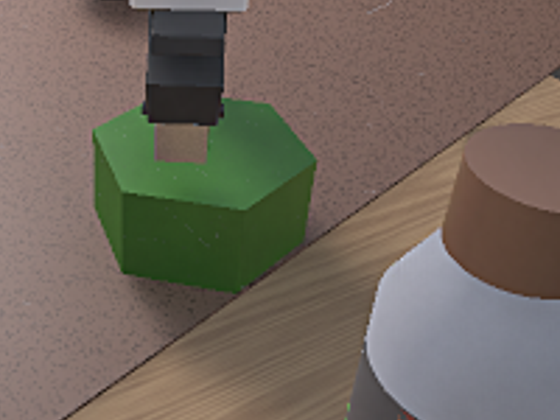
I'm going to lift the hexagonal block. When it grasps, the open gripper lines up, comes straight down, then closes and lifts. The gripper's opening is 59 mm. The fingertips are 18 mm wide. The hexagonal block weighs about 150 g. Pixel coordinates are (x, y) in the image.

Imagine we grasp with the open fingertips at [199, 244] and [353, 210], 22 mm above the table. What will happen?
A finger hits the hexagonal block on the way in.
